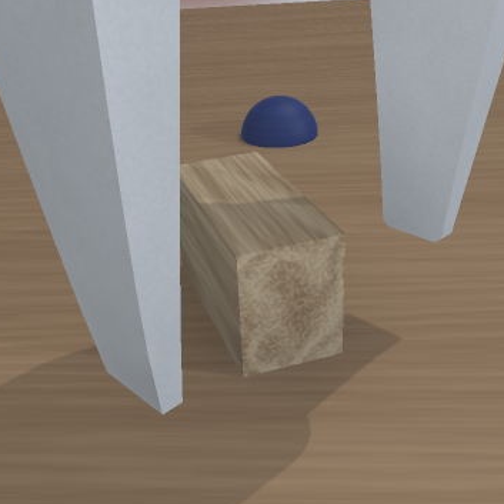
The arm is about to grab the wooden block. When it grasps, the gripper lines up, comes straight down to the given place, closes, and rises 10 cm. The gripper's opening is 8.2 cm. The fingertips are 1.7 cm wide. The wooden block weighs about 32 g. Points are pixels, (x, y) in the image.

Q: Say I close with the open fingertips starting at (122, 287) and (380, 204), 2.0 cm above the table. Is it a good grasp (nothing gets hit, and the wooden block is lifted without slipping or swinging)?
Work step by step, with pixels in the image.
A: Way in: clear.
The fingers overlap it by 1.4 cm from their tips.
Width at the pads: 2.9 cm
Once gripped, the pads press on it head-on.
Weight: about 32 g
Center of mass: (250, 252), 0.2 cm horizontally from the middle of where it's gripped
The pads can hold that.
Answer: Yes
